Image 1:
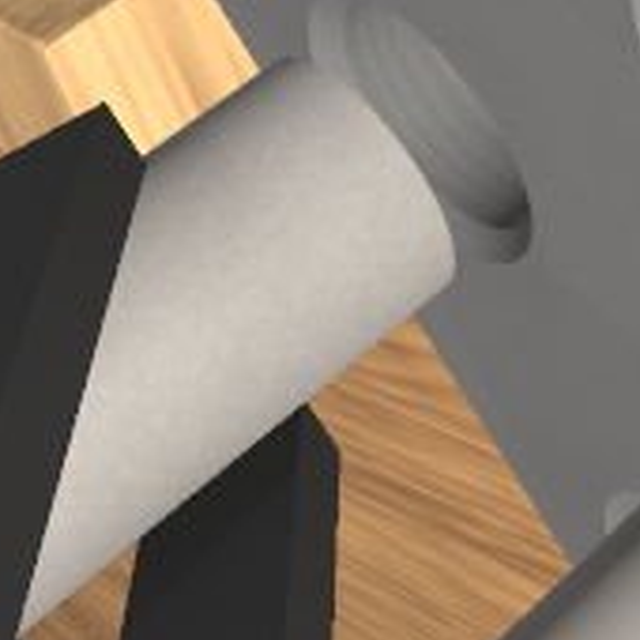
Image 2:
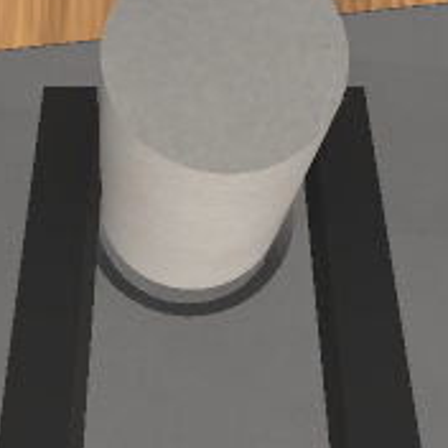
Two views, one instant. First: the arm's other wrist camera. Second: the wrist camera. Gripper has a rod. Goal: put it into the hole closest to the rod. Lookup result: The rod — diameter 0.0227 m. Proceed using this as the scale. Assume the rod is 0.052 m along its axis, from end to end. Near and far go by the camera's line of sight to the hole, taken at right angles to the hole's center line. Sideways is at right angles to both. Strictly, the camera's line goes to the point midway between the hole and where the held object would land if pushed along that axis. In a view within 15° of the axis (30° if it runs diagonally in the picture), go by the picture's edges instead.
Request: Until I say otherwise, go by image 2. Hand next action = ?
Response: It's lined up and straight, so guide it straight in.
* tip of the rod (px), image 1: [358, 174]
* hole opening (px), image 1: [415, 129]
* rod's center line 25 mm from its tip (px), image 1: [109, 364]
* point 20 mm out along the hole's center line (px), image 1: [227, 274]
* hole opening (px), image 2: [188, 209]
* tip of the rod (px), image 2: [191, 197]
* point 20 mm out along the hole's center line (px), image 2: [198, 167]
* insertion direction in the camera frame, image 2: [-0.06, 0.35, 0.94]
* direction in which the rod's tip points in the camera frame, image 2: [-0.06, 0.35, 0.94]
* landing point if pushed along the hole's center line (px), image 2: [188, 210]
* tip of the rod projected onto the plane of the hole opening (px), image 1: [416, 129]
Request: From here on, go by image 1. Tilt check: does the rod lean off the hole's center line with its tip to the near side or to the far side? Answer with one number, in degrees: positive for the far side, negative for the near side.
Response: 0.0
